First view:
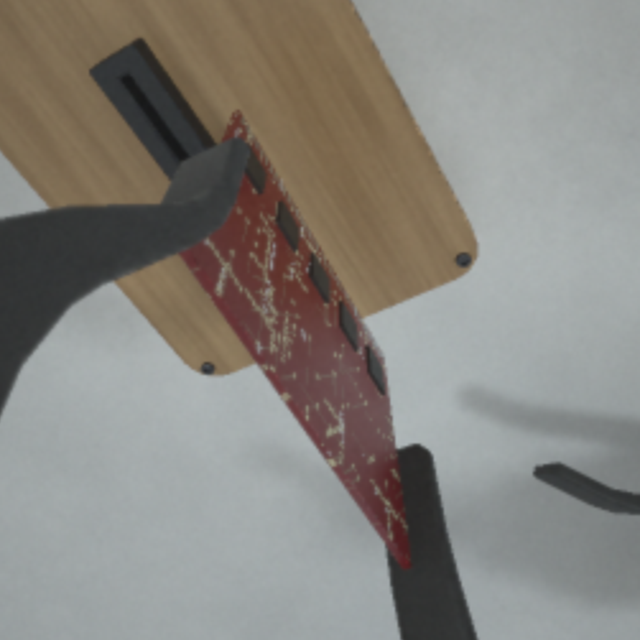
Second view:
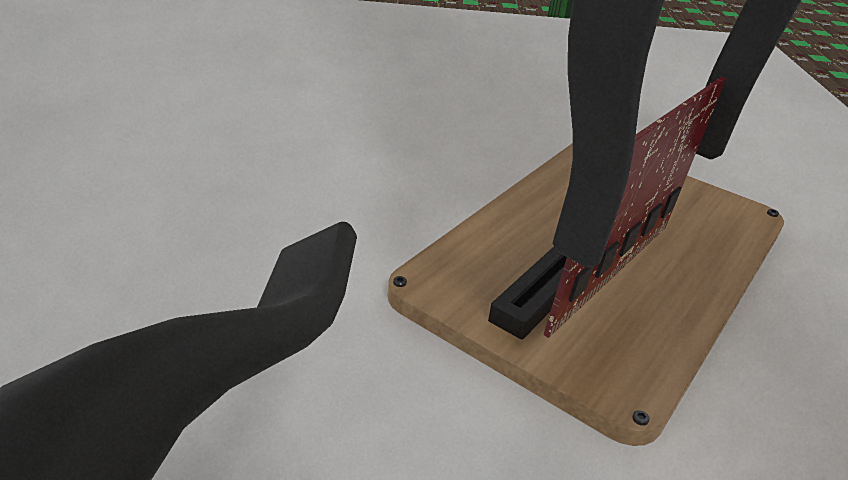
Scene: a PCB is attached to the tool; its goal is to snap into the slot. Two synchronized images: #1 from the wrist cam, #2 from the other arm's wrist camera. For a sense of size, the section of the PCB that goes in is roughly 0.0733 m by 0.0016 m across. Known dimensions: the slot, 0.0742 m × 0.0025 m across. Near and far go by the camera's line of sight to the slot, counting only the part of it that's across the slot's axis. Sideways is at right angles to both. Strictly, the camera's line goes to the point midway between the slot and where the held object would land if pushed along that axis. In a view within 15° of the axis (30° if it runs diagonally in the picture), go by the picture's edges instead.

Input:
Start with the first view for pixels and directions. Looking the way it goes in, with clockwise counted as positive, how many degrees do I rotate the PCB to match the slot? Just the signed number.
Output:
-3
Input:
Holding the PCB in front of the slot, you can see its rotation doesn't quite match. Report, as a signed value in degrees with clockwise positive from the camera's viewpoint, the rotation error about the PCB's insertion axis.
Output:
+3 degrees
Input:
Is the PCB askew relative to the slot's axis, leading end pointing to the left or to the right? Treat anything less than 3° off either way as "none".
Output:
none
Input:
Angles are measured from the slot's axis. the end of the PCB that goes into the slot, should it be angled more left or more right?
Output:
right
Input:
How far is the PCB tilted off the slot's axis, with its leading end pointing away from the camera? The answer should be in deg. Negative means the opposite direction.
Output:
1
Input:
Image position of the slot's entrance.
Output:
(218, 207)
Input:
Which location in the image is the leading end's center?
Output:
(316, 245)
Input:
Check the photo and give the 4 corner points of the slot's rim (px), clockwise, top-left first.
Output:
(120, 82), (129, 77), (300, 312), (291, 315)
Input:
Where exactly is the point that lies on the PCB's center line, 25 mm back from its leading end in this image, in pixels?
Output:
(314, 315)
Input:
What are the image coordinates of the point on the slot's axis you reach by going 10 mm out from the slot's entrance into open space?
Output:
(210, 230)
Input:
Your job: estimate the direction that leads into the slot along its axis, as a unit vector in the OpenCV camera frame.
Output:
[0.03, -0.45, 0.89]
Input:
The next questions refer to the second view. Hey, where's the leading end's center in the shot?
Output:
(611, 275)
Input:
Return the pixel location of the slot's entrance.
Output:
(574, 249)
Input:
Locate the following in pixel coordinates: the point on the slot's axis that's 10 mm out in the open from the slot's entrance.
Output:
(580, 224)
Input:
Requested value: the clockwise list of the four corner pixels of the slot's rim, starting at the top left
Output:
(514, 301), (616, 205), (622, 207), (521, 305)
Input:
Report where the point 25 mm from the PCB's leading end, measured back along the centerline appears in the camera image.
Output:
(636, 206)
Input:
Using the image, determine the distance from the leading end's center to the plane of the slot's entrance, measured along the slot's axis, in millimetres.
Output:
8.5
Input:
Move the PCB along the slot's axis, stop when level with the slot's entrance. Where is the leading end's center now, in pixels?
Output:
(604, 297)
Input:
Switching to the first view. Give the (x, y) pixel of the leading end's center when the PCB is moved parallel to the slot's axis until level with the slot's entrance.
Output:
(317, 226)
